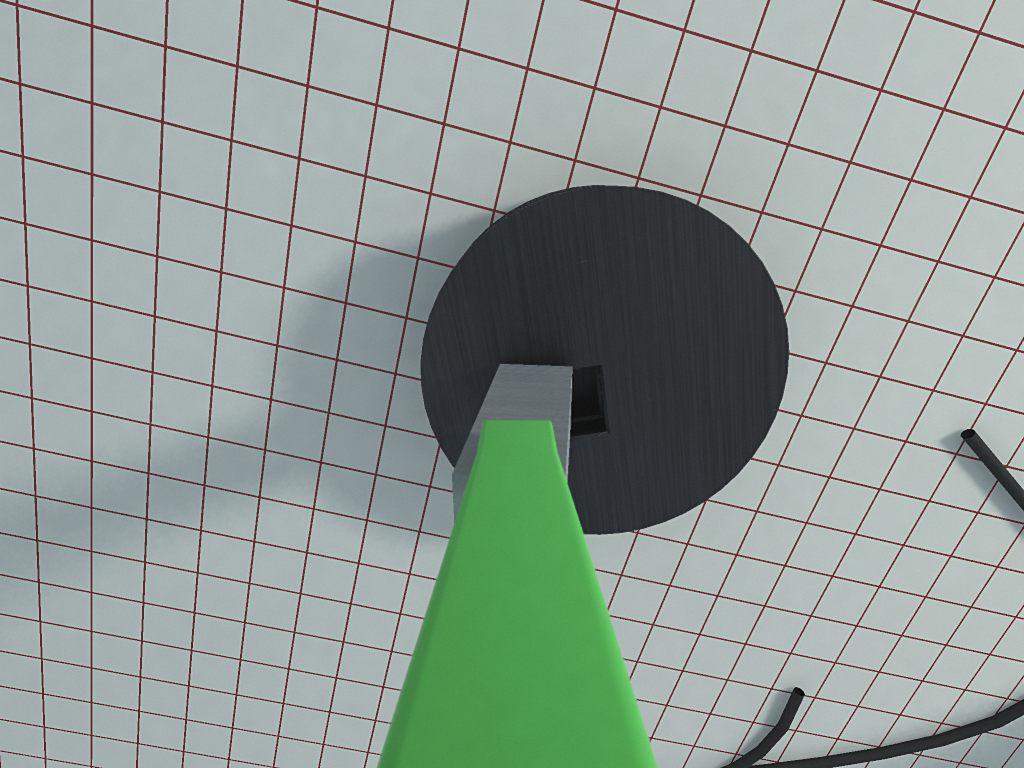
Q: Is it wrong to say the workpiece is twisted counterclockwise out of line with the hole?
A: Yes
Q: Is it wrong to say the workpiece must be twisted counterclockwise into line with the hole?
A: No
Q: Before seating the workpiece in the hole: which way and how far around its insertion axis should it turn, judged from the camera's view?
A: counterclockwise 9°
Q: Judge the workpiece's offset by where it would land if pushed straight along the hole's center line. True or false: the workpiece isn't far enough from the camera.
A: True
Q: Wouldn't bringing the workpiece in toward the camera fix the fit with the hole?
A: No
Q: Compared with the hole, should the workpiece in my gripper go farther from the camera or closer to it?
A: It should go farther from the camera.
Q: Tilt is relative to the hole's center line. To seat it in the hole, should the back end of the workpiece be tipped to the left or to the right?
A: right
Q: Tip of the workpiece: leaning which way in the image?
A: Right
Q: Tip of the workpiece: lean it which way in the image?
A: Left
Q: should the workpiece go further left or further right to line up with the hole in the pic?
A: further right
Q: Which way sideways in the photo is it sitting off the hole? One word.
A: left
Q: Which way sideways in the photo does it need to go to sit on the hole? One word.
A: right
